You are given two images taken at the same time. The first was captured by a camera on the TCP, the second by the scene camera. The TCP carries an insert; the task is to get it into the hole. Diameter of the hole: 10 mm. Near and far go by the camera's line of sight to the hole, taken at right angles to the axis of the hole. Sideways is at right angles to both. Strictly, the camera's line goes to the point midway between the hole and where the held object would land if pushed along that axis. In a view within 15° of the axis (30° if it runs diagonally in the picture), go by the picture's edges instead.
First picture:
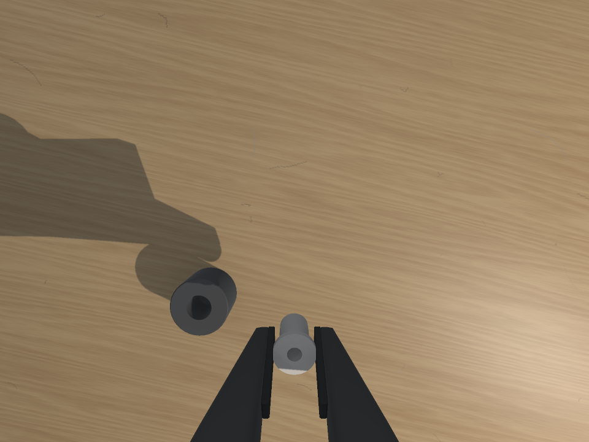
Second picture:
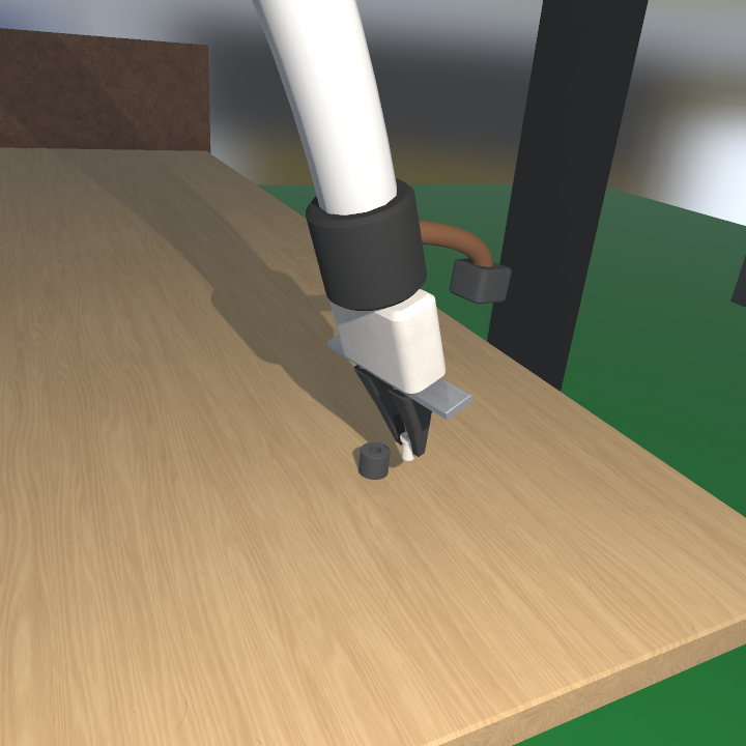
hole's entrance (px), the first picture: (198, 307)
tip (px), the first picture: (294, 326)
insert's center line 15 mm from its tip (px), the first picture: (294, 350)
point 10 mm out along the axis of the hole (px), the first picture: (190, 317)
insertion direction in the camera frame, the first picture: [0.00, -0.09, 1.00]
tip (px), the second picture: (408, 456)
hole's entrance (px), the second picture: (375, 449)
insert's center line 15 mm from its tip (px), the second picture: (409, 439)
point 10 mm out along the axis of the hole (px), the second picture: (376, 438)
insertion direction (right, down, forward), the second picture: [-0.08, 0.90, 0.43]
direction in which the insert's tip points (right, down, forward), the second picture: [-0.02, 0.88, 0.48]
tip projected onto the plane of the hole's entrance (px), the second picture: (406, 474)
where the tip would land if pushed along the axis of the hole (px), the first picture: (293, 310)
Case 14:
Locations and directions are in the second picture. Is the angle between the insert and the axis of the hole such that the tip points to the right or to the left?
right
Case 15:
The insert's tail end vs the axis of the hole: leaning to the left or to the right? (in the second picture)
left
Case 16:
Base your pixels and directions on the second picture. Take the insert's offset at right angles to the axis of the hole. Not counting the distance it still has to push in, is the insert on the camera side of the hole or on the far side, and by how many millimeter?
On the camera side, 28.2 mm.
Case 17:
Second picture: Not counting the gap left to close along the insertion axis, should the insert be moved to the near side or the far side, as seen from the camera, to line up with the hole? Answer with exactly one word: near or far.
far
